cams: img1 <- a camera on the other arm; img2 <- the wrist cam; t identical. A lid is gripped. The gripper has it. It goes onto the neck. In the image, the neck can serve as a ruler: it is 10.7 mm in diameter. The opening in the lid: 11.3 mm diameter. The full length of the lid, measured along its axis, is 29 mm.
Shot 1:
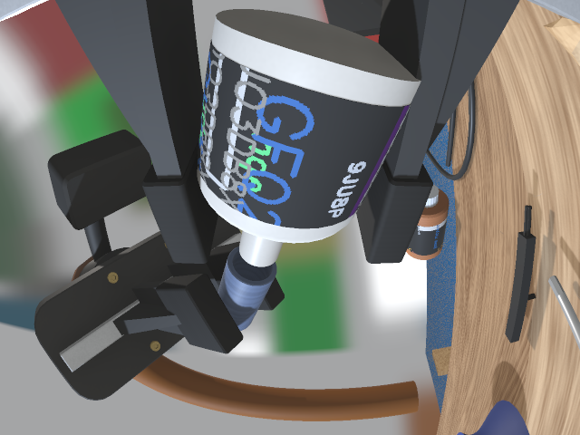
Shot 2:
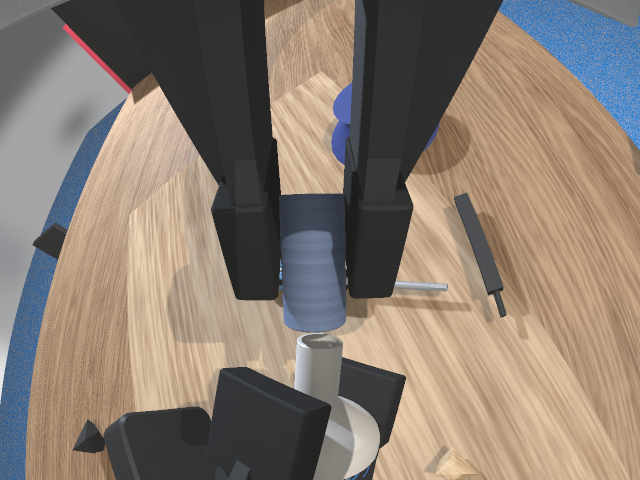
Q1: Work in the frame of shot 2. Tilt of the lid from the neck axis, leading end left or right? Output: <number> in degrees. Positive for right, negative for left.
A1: 5
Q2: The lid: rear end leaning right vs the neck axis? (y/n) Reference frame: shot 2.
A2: No
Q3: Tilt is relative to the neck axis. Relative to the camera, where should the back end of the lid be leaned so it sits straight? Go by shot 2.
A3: Away from the camera
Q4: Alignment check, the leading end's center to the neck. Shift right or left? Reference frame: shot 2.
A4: Right
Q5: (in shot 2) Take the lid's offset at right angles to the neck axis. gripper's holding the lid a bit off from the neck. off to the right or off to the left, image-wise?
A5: to the left
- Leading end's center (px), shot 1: (252, 264)
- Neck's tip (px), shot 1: (258, 250)
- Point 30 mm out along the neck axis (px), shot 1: (243, 303)
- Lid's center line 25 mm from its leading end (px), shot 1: (235, 308)
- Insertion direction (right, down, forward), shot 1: [0.24, -0.69, -0.68]
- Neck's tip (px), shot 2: (320, 340)
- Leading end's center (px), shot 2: (315, 321)
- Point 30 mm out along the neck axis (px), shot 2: (329, 209)
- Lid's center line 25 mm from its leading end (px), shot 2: (312, 211)
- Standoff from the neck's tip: 5 mm
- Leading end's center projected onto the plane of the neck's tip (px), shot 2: (313, 340)
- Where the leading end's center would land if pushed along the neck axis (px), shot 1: (255, 254)
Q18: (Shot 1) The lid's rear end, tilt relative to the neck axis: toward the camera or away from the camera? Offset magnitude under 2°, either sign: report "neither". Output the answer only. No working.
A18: Toward
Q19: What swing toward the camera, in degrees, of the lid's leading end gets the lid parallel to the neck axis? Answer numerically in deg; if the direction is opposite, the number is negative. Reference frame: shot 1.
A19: 4
